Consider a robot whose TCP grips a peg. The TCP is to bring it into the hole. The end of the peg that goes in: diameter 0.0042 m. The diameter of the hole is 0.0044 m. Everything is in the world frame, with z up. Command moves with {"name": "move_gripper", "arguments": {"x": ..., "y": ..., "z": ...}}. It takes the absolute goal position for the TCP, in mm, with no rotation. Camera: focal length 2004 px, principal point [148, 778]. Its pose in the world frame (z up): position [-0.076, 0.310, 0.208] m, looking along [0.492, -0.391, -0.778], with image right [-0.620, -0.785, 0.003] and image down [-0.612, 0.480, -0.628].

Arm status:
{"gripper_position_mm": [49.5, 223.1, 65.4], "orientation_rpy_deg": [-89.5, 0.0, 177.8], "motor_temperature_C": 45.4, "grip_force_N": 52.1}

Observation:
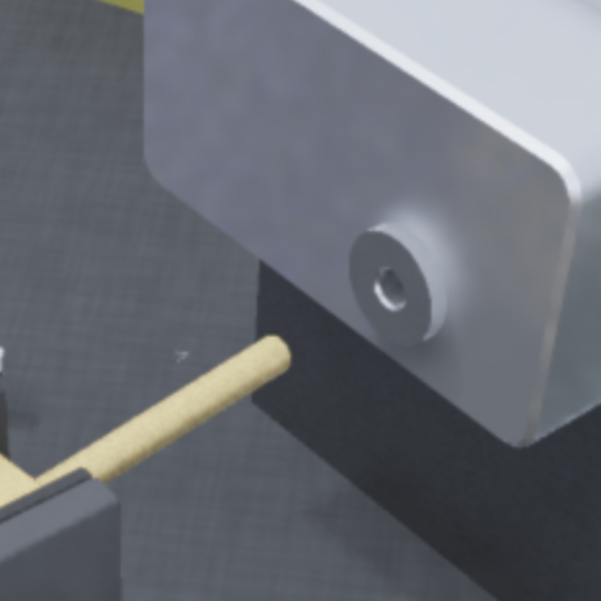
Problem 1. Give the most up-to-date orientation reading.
[-89.5, 0.0, 177.8]
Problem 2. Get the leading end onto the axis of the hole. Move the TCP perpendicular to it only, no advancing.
{"name": "move_gripper", "arguments": {"x": 50.2, "y": 223.1, "z": 65.4}}
